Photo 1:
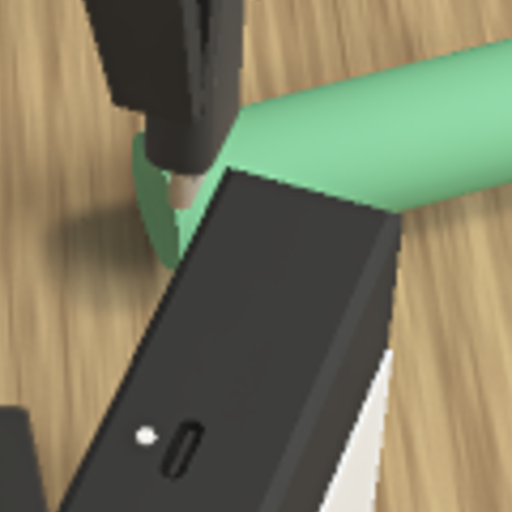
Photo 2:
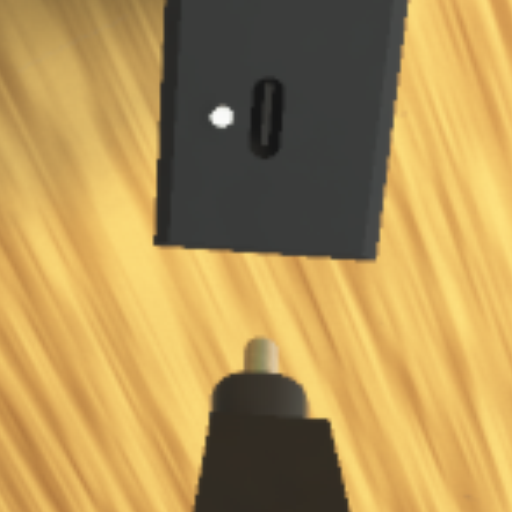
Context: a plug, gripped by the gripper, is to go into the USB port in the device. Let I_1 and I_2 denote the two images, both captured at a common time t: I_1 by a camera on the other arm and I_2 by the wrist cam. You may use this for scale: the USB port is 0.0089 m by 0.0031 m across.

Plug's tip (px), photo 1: (190, 182)
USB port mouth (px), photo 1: (181, 449)
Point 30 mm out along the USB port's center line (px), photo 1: (187, 273)
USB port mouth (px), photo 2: (266, 118)
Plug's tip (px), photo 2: (258, 378)
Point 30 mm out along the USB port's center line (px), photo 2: (261, 285)
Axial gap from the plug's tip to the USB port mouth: 43.8 mm
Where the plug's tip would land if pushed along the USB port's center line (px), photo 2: (266, 118)
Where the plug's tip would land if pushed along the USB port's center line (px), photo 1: (181, 448)
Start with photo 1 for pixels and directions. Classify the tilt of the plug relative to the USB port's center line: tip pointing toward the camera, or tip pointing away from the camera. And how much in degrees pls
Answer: 0 degrees
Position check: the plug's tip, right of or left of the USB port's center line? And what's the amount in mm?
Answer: 0.0 mm
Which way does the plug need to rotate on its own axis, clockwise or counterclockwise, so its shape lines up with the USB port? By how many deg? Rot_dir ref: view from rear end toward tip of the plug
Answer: 0 degrees
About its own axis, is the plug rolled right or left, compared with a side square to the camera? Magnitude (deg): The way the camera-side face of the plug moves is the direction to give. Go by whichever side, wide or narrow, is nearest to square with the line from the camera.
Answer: Left, 19 degrees
